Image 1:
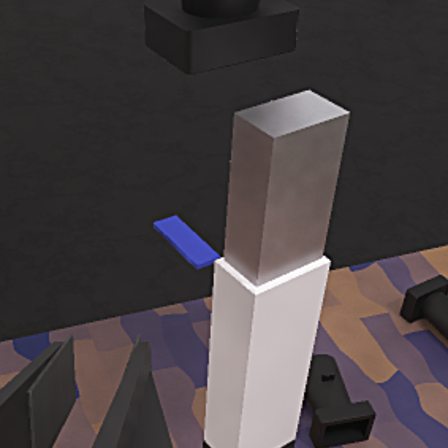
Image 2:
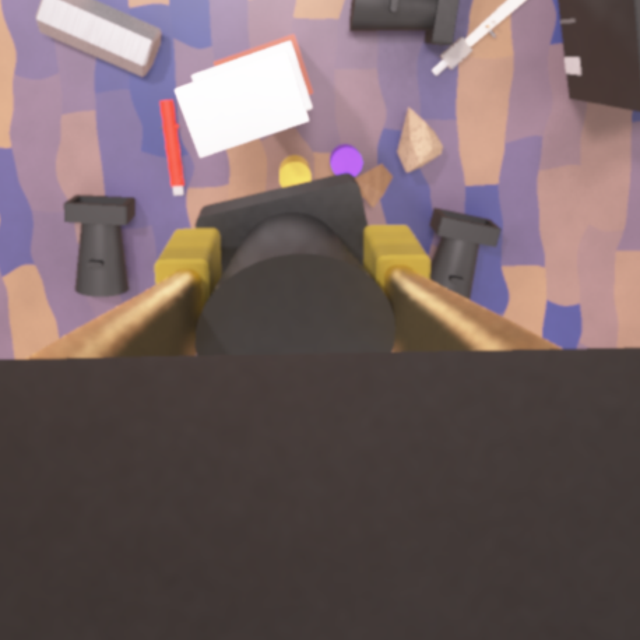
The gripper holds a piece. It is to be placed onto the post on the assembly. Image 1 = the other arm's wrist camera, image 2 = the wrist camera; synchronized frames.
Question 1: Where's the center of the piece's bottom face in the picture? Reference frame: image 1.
(219, 47)

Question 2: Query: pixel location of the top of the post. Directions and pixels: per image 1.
(292, 112)

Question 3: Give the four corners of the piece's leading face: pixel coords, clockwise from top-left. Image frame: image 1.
(142, 44), (248, 22), (298, 50), (187, 76)

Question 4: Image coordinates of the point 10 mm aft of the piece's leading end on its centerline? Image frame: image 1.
(221, 4)

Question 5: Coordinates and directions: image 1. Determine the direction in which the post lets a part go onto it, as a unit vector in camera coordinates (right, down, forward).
[-0.03, 0.71, 0.70]

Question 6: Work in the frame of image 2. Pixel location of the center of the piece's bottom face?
(288, 241)

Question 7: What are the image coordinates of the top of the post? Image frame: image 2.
(242, 105)

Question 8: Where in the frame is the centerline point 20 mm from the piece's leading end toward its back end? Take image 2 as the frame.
(290, 273)

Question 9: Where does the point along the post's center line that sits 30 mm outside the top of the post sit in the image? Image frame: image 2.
(230, 119)

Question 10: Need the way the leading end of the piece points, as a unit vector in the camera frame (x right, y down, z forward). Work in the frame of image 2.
[-0.03, -0.29, 0.96]

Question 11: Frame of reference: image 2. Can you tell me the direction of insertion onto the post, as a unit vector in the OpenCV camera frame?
[0.00, -0.26, 0.96]

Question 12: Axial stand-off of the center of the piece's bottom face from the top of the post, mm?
5 mm

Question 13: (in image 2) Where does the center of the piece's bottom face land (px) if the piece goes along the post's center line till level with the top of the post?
(288, 235)

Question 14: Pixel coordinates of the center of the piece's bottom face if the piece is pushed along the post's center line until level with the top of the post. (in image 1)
(218, 69)

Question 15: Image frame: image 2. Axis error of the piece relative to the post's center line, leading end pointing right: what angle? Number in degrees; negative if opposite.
-1.2

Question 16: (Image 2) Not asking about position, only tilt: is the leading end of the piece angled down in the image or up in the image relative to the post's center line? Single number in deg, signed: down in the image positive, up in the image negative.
-1.3

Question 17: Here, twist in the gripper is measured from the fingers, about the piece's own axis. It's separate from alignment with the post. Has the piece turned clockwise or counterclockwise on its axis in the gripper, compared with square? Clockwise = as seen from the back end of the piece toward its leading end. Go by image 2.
counterclockwise

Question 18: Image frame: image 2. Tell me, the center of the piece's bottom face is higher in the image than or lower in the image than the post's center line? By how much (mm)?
27 mm lower

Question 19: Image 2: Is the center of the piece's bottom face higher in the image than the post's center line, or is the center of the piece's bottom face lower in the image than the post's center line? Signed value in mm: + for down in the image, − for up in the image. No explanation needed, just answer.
27

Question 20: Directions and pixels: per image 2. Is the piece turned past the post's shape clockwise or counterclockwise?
clockwise

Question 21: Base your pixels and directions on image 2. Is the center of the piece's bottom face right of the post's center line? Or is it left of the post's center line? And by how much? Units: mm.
9 mm right

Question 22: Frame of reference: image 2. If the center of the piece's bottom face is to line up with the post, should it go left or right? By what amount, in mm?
9 mm left

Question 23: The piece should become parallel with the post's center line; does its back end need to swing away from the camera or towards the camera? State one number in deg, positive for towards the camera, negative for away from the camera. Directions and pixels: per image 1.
0.7
